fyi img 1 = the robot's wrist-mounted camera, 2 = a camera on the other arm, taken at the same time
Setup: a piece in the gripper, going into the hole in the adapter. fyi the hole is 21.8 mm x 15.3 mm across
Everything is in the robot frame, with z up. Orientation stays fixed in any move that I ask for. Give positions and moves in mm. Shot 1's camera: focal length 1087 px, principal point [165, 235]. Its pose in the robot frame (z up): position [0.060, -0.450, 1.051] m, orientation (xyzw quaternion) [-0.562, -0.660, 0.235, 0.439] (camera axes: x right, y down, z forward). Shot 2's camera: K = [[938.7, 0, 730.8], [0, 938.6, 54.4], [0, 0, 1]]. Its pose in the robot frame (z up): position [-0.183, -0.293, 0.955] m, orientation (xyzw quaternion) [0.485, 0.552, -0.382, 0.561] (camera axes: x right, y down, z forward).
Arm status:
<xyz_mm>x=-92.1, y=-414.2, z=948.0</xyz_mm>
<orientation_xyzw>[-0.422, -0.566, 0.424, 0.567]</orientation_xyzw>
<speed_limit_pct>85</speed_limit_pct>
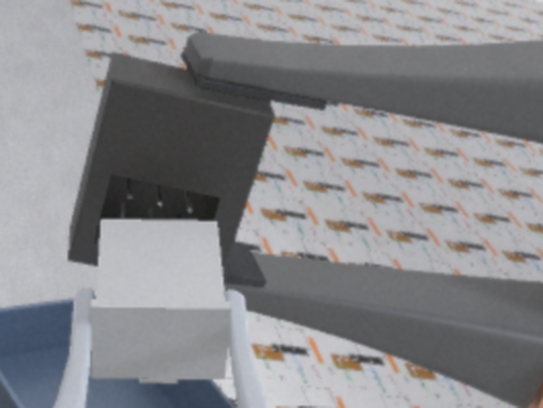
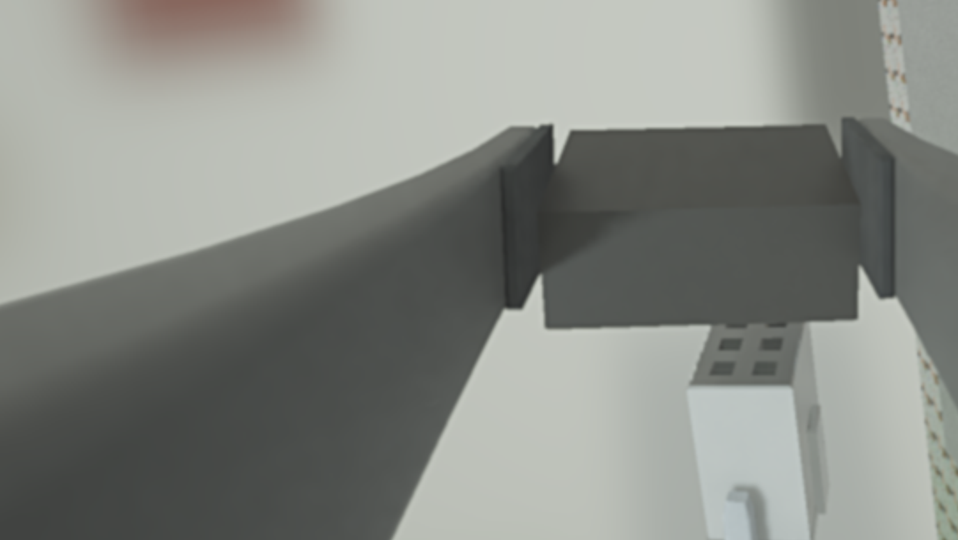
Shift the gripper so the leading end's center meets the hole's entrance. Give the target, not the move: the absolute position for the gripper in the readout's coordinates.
x=-104.5, y=-414.1, z=947.2
